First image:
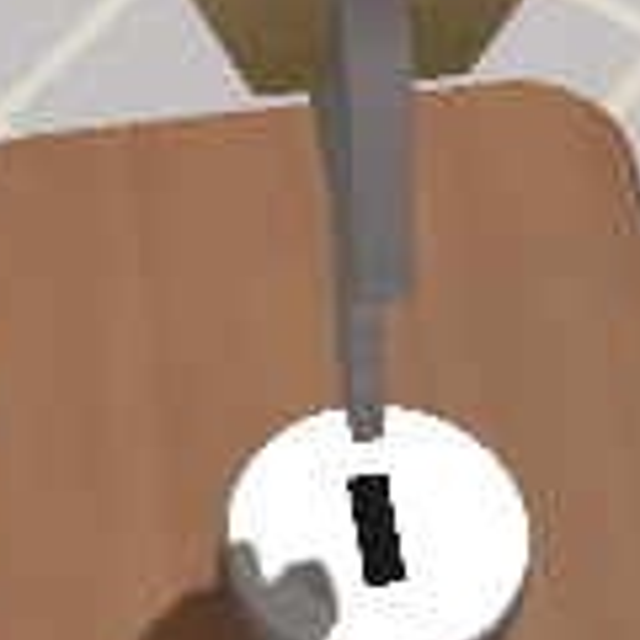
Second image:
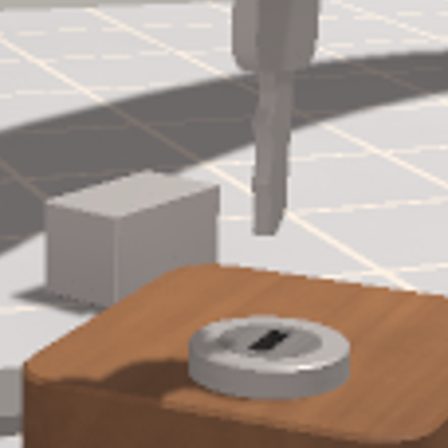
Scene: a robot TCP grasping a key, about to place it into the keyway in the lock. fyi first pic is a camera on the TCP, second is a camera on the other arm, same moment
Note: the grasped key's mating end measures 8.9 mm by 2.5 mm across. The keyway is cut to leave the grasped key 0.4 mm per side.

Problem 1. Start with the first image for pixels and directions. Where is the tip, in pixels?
[366, 427]
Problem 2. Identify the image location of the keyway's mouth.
[376, 529]
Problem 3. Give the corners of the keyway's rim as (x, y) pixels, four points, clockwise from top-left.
[345, 477], [387, 473], [408, 583], [364, 587]
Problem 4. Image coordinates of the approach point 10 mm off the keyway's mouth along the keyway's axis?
[380, 461]
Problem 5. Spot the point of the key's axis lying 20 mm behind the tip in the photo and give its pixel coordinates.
[359, 229]
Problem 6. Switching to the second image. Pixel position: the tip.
[264, 234]
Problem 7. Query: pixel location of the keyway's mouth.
[269, 341]
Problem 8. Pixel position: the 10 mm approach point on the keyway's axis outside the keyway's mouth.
[271, 273]
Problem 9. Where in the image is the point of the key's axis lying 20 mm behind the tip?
[273, 88]
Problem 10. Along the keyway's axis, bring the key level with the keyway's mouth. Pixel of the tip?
[261, 340]
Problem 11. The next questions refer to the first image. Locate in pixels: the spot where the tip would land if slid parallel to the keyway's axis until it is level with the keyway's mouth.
[361, 534]
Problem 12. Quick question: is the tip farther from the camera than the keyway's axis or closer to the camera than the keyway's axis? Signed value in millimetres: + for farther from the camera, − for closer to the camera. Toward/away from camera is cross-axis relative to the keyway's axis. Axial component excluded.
-0.6
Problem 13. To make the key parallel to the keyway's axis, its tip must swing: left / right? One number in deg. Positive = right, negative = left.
-3
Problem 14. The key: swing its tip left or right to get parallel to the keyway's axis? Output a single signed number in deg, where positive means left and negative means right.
3
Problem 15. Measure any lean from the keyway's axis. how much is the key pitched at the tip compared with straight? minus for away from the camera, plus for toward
+8°
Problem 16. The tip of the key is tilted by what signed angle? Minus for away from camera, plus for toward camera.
+8°
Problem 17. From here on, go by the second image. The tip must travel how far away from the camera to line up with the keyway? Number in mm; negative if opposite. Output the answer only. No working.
-0.1
